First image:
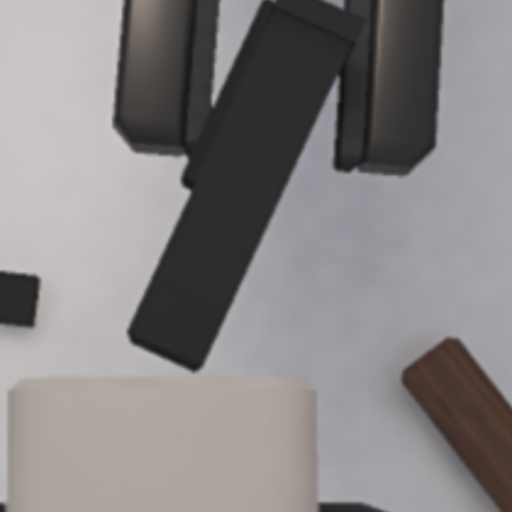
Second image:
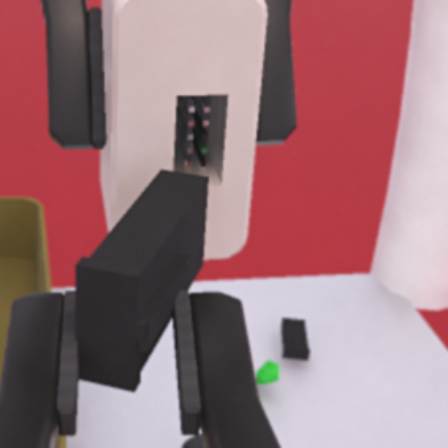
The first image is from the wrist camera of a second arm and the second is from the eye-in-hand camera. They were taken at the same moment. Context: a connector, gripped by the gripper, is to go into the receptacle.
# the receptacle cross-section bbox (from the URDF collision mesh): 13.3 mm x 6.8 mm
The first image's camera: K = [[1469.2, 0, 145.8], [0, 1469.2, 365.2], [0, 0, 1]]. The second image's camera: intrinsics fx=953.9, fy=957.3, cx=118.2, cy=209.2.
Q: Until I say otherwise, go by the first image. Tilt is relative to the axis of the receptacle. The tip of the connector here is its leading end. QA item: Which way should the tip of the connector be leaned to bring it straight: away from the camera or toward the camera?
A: The tip should be leaned 3° toward the camera.
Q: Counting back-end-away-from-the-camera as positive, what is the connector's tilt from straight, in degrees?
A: -3 degrees
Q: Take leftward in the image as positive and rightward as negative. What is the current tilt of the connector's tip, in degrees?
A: 25°
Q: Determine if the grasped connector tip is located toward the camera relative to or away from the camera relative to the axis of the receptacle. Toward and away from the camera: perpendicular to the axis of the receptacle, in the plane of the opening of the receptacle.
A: away
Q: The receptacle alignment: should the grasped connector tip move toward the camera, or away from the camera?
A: toward
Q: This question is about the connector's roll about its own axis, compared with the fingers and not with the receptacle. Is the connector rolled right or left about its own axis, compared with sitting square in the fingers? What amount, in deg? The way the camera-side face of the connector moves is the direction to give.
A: 1 degree left
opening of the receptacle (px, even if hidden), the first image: (132, 395)
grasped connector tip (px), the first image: (162, 355)
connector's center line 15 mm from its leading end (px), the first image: (240, 187)
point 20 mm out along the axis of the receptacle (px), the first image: (133, 130)
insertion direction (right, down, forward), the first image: [0.00, 1.00, -0.08]
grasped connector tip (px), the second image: (183, 216)
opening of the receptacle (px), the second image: (199, 142)
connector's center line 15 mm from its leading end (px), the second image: (148, 267)
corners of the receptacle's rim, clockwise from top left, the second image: (176, 95), (228, 94), (221, 186), (172, 187)
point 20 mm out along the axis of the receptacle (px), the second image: (227, 214)
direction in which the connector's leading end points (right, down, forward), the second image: [0.34, -0.40, 0.85]
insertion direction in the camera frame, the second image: [-0.09, -0.47, 0.88]
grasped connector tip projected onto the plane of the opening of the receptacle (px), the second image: (179, 203)
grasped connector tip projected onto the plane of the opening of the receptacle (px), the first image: (162, 401)
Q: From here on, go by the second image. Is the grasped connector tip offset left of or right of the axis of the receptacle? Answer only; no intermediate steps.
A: left
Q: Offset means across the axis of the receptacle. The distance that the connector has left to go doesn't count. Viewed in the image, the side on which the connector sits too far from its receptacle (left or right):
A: Left
